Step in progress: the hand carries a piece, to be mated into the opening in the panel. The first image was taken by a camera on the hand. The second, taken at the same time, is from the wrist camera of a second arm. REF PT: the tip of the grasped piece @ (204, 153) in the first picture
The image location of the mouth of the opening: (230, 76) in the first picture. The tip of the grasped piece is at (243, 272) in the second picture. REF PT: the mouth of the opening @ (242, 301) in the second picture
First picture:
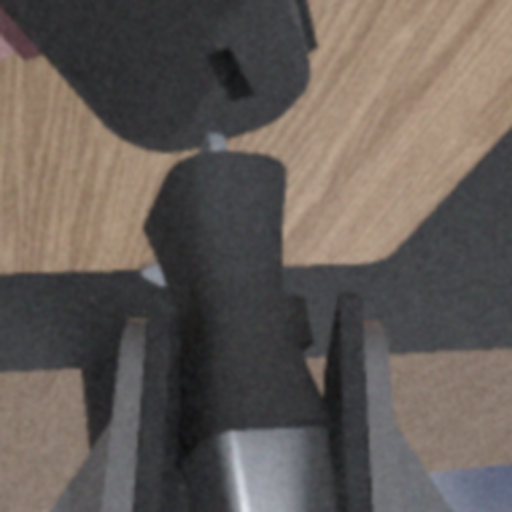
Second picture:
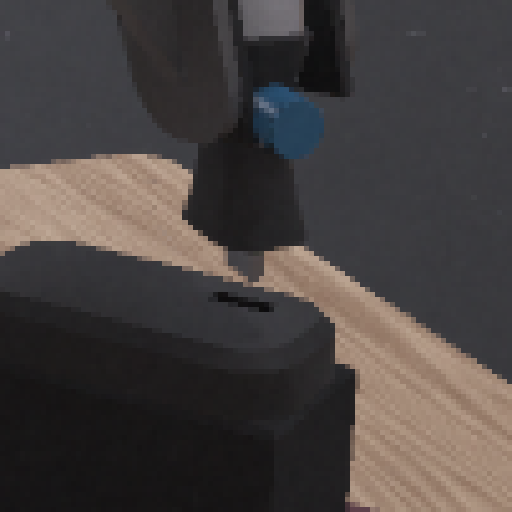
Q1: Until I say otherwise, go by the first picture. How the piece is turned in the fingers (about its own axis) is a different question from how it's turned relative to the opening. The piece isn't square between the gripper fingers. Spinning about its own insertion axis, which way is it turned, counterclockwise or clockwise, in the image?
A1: clockwise
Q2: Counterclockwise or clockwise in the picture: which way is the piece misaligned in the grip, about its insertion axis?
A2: clockwise
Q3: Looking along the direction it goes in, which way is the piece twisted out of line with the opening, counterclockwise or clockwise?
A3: It's twisted 37° clockwise out of line.
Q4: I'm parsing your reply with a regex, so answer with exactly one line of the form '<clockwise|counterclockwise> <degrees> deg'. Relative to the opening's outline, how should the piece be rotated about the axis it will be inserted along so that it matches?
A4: counterclockwise 37 deg
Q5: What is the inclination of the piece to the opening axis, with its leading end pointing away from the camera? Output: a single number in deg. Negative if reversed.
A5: 3
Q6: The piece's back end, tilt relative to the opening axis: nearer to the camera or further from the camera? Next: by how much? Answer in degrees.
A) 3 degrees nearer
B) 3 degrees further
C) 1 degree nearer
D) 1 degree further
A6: A
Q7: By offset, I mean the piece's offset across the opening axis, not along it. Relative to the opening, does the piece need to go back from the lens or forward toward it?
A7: Forward toward the lens, 3.1 mm.
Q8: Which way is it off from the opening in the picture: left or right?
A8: Left
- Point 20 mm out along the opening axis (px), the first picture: (262, 256)
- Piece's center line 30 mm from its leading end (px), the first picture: (250, 433)
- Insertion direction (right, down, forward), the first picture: [-0.16, -0.94, 0.29]
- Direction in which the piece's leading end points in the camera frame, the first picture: [-0.16, -0.93, 0.33]
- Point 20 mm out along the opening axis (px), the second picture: (249, 153)
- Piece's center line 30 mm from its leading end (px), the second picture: (245, 36)
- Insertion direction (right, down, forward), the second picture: [-0.13, 0.90, 0.41]
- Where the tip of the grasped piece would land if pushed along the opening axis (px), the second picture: (241, 317)
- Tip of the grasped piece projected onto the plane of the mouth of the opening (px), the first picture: (196, 101)
